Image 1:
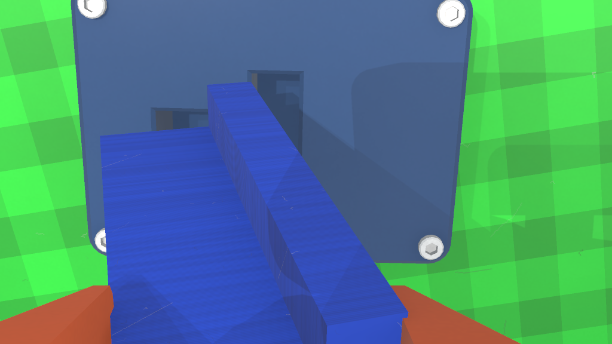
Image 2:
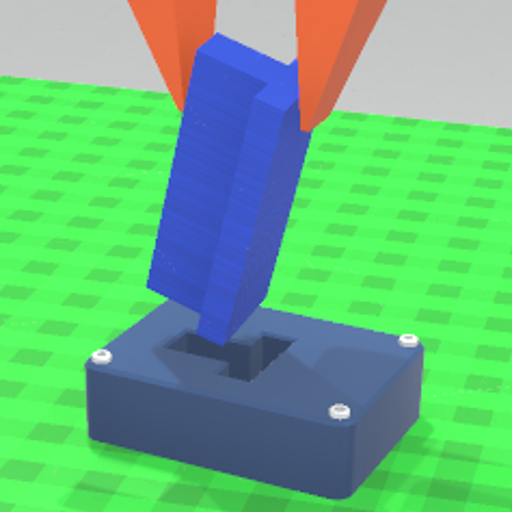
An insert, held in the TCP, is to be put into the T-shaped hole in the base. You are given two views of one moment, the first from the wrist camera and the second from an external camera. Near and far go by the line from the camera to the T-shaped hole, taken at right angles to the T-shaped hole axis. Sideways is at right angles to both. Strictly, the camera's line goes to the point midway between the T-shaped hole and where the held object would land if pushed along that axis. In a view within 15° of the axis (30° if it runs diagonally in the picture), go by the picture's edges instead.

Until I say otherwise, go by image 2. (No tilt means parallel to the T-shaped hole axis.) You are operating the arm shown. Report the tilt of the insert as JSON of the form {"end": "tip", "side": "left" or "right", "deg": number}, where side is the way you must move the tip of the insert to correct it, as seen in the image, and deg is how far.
{"end": "tip", "side": "right", "deg": 11}
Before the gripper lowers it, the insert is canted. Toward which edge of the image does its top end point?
Right
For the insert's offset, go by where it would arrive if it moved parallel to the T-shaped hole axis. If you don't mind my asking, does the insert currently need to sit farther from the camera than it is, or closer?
closer
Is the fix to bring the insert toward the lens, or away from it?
Toward the lens, 4.7 mm.
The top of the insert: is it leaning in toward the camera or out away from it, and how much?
In toward the camera, 15 degrees
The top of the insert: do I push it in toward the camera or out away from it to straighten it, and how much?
Out away from the camera, 15 degrees
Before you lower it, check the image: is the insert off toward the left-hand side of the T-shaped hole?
Yes
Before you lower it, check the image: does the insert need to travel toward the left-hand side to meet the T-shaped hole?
No
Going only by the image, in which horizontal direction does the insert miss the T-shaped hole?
Leftward
